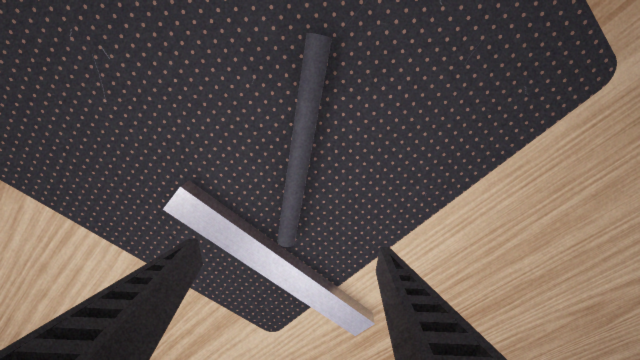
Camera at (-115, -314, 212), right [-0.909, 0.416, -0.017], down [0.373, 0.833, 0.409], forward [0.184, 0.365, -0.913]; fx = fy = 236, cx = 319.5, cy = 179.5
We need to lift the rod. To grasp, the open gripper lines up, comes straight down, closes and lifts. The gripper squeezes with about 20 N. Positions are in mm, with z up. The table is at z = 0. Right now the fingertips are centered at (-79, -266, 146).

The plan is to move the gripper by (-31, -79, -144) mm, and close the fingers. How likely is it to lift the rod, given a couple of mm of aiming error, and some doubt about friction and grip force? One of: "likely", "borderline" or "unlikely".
likely

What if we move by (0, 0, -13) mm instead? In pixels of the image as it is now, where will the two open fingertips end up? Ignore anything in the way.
(215, 230) and (370, 236)

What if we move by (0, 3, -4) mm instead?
(210, 249) and (377, 256)

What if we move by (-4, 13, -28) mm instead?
(250, 228) and (381, 233)

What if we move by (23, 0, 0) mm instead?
(150, 271) and (319, 278)

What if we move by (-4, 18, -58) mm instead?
(269, 206) and (373, 210)

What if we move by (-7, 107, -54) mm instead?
(333, 304) and (419, 307)

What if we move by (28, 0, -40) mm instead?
(194, 217) and (312, 221)

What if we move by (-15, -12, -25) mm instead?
(241, 178) and (390, 185)
